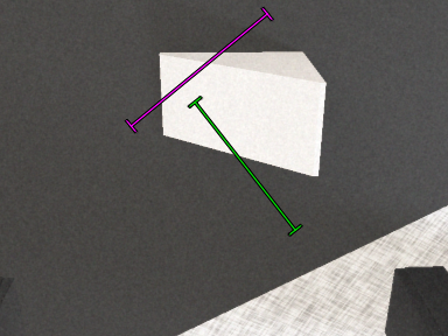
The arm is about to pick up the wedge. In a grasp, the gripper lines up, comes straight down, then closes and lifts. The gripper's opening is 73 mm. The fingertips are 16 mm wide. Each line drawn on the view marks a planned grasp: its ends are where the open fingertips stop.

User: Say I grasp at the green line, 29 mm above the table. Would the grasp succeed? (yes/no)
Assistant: no
